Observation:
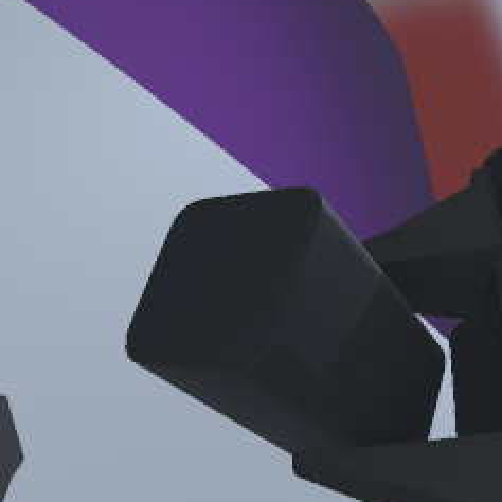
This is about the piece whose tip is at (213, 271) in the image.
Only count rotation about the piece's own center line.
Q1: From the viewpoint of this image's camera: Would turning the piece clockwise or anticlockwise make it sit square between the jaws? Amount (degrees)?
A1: 19° anticlockwise
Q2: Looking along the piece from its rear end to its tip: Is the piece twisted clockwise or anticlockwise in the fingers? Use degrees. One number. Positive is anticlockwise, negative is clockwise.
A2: 19
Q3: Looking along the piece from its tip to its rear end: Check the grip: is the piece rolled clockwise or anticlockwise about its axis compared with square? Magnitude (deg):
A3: 19° clockwise
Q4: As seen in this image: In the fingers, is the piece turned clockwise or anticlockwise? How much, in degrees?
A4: 19° clockwise
